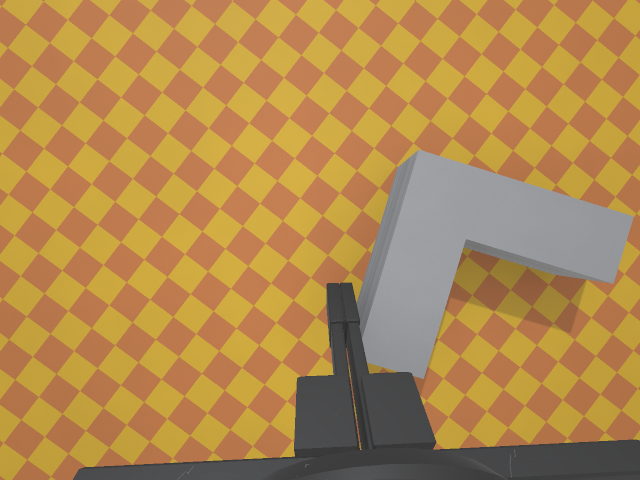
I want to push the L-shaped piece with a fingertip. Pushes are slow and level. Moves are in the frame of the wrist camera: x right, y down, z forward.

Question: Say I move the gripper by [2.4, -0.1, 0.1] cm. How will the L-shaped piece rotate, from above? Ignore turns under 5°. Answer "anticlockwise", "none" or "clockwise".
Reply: anticlockwise

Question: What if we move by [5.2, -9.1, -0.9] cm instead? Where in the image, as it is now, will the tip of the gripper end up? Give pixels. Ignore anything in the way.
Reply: [469, 72]

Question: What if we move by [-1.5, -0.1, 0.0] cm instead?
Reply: [303, 293]

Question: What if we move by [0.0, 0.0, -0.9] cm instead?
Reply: [340, 300]
